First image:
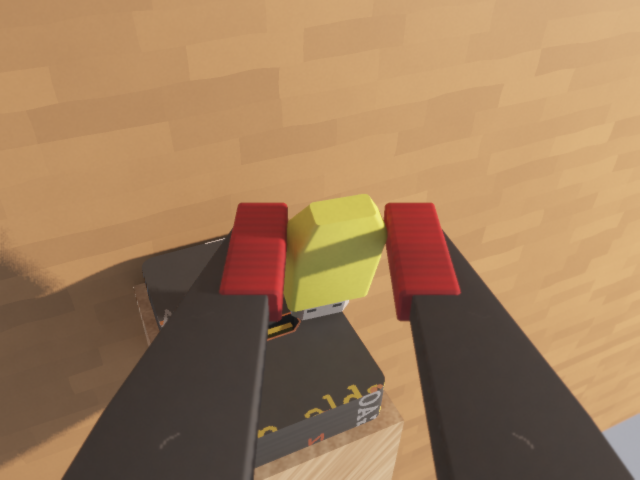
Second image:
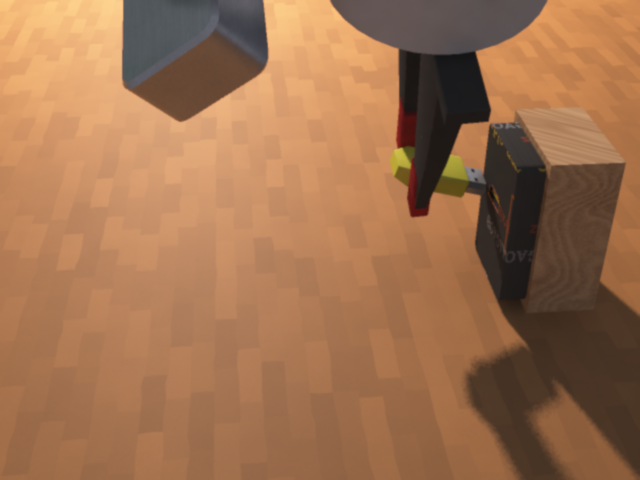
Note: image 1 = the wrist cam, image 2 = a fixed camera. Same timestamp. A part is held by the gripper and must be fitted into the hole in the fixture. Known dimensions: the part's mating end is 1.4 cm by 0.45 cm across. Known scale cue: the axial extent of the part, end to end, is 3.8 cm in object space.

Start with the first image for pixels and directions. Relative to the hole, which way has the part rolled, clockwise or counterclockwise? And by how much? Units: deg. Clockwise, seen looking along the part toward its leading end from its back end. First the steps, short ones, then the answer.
Across its leading end, its midline runs from [291, 314] to [347, 302]
Matched to the hole, that would run from [292, 317] to [346, 298]
So it's rolled about 7° clockwise
Final answer: 7° clockwise
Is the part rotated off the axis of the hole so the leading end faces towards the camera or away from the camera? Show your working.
Leading end at [319, 308]
30 mm back along its center line: [336, 235]
If it were straight, that would be at [323, 206]
The difference has a component of 24.6 px towards the camera
At about 3.13 px/mm, that's 24.6 / 3.13 = 7.9 mm
Its back end leans asin(7.9 / 30) = 15° that way, so its leading end points away from the camera
Final answer: away
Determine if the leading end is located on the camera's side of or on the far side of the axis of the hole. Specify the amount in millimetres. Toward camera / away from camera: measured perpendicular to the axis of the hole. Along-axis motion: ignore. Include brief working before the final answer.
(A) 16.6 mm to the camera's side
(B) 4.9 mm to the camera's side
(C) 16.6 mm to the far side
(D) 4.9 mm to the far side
The first image: leading end at [319, 308], hole at [269, 329]
The second image: leading end at [481, 181], hole at [494, 197]
Let g be the gap along the axis, d the offset away from the first image's camera, and s the offset to the right in the first image
s ≈ 11.8 mm
In the first image it looks 4.3 mm out along the axis: 0.66 g + 0.75 d - 0.05 s = 4.3
In the second image it looks 4.7 mm out along the axis: 0.96 g + 0.22 d + 0.16 s = 4.7
Solving: g = 1.8 mm, d = 4.9 mm
Final answer: D
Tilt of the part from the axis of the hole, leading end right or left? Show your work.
Leading end at [319, 308]
30 mm back along its center line: [336, 235]
If it were straight, that would be at [323, 206]
The difference has a component of 11.6 px right
At about 5.03 px/mm, that's 11.6 / 5.03 = 2.3 mm
Its back end leans asin(2.3 / 30) = 4° that way, so its leading end points left
Final answer: left
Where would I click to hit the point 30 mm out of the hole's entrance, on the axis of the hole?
[264, 228]
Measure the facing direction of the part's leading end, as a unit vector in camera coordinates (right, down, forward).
[-0.11, 0.57, 0.82]
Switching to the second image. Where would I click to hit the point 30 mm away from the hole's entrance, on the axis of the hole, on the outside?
[419, 200]
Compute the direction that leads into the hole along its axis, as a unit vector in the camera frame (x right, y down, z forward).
[1.00, -0.04, 0.08]
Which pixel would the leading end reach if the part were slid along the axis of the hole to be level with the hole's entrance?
[486, 181]
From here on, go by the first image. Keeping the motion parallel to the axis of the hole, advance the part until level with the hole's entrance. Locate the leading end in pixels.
[319, 313]
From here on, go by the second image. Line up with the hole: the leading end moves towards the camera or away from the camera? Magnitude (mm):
10.9 mm towards
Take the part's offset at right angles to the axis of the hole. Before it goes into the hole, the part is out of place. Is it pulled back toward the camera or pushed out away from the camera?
Pushed out
